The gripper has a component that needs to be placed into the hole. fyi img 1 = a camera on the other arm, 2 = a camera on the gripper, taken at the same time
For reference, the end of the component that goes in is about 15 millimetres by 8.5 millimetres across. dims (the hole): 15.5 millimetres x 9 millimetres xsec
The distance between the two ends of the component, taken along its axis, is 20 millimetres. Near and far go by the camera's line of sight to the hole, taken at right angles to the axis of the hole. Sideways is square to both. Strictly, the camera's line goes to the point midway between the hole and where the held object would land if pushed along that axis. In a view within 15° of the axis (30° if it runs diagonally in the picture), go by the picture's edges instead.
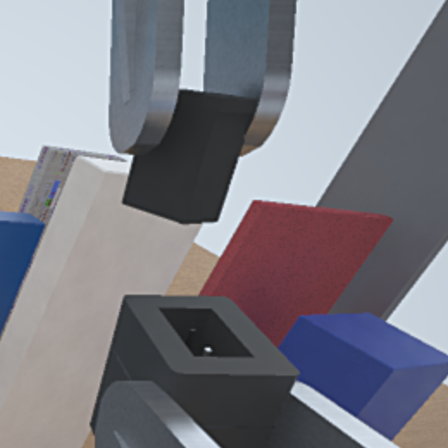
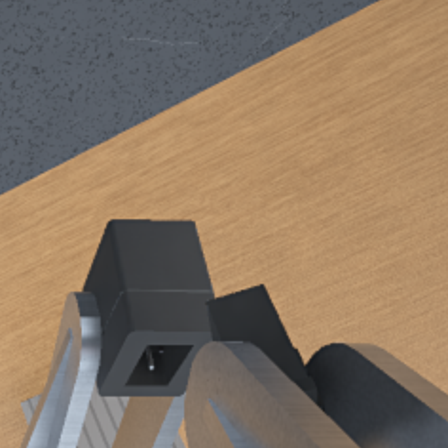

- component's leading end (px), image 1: (167, 213)
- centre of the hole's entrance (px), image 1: (203, 331)
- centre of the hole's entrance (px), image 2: (157, 366)
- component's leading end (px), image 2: (237, 319)
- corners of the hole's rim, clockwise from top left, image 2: (147, 344), (194, 345), (167, 386), (124, 385)
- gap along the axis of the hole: 9 mm
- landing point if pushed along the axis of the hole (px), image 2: (225, 277)
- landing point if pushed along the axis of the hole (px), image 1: (155, 257)
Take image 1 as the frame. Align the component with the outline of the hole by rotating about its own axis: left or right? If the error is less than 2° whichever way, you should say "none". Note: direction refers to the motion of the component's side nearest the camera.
left
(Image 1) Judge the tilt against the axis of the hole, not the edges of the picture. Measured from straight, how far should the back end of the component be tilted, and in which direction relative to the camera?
6.7°, toward the camera
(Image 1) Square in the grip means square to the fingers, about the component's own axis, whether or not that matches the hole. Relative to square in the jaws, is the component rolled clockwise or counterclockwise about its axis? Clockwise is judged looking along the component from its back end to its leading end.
counterclockwise
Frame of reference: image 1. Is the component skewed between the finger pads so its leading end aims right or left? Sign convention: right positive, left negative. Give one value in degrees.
-2.8
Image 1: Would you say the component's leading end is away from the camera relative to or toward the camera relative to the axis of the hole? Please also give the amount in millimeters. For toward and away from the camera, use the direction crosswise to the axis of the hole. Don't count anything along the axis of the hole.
away, 26 mm
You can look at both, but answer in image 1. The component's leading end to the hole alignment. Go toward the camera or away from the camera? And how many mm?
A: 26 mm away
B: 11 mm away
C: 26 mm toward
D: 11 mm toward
C
